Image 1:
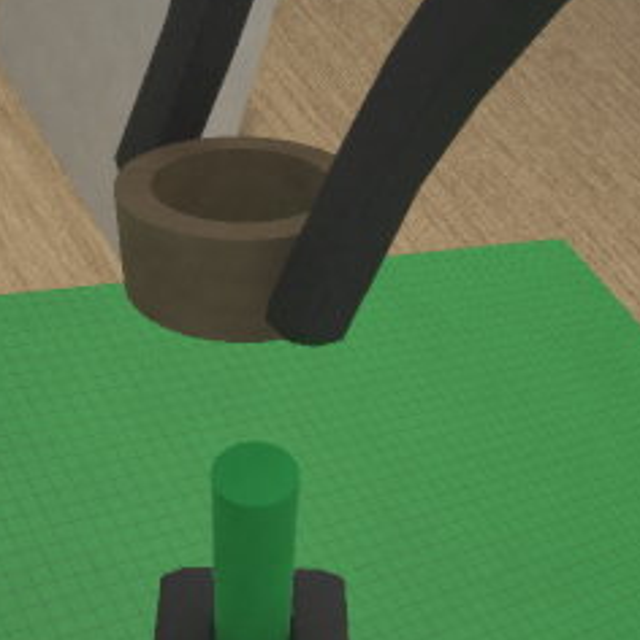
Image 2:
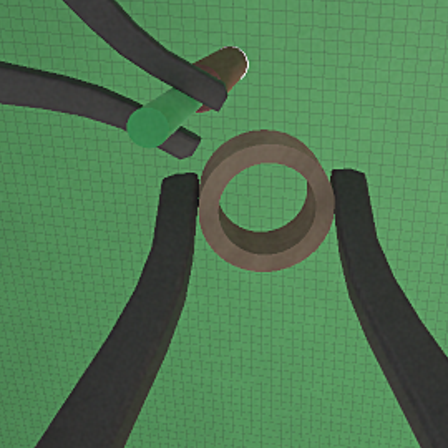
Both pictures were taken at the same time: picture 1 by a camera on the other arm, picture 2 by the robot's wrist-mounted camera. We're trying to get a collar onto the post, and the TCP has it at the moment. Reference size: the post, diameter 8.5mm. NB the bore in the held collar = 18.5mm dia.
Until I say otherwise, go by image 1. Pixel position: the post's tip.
(255, 473)
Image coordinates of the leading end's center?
(244, 282)
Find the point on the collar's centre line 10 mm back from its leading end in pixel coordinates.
(242, 195)
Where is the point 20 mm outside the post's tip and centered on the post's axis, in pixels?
(259, 304)
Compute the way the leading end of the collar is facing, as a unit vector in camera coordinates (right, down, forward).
[-0.05, 0.76, 0.65]
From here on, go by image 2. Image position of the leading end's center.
(262, 189)
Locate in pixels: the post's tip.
(148, 128)
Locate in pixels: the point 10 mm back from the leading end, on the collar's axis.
(267, 207)
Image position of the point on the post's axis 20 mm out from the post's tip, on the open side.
(119, 149)
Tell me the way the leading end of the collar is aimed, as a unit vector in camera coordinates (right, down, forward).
[-0.19, -0.25, 0.95]
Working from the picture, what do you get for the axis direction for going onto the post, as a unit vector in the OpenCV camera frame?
[-0.04, -0.20, 0.98]
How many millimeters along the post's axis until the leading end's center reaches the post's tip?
2 mm
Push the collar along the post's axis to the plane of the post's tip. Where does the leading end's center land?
(263, 187)
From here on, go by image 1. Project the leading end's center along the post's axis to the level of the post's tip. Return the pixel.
(244, 298)
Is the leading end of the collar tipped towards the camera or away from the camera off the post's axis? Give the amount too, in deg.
Towards, 9.1°
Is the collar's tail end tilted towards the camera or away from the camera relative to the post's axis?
Away
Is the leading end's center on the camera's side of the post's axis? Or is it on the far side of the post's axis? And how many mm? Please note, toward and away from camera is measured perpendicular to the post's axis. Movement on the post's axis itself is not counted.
Far side, 26 mm
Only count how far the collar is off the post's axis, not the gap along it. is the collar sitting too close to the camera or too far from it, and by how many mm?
too far from the camera, 26 mm
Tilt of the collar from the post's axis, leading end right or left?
Right
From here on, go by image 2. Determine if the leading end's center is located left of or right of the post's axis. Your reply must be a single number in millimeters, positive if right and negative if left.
23
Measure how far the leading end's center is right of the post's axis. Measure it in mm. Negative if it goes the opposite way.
23
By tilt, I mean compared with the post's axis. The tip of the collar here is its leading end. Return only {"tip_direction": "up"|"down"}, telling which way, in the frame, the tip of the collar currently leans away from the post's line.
{"tip_direction": "up"}
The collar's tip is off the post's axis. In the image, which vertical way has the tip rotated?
Up
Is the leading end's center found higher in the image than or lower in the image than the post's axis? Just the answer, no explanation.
Lower
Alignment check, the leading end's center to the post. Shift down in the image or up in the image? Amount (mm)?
Up, 13 mm
